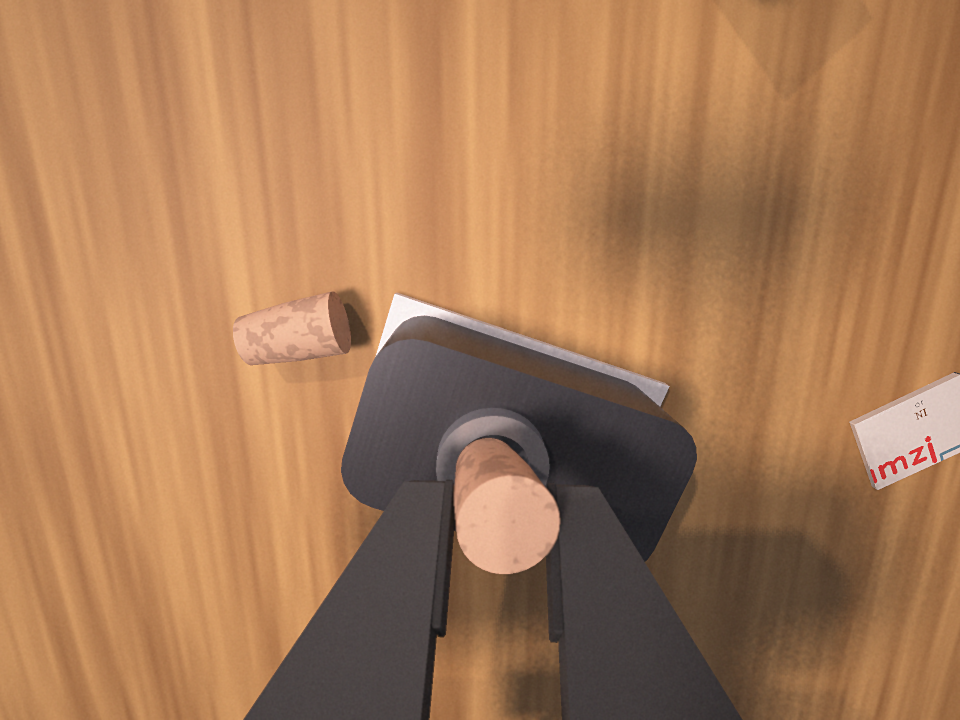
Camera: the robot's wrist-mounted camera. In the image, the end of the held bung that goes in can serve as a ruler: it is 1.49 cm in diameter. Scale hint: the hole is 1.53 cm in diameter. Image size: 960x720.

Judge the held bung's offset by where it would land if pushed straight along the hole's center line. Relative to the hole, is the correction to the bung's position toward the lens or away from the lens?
Away from the lens
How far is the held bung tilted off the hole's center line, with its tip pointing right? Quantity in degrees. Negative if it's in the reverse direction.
-5.8
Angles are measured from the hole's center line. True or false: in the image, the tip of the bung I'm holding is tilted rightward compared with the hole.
False
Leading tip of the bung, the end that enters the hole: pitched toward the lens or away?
Away
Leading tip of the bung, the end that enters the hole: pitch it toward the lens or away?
Toward the lens
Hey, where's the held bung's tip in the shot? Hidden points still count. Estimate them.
(487, 468)
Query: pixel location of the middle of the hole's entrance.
(492, 469)
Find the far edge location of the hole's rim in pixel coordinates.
(496, 501)
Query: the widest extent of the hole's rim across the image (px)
74 px
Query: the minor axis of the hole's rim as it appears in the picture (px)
67 px
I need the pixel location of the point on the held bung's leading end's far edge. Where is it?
(490, 497)
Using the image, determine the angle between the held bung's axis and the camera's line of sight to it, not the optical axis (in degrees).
22.3°
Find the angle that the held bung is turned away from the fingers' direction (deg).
44.2°
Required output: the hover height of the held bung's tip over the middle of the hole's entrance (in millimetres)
3 mm
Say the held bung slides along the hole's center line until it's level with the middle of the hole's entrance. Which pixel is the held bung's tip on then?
(486, 462)
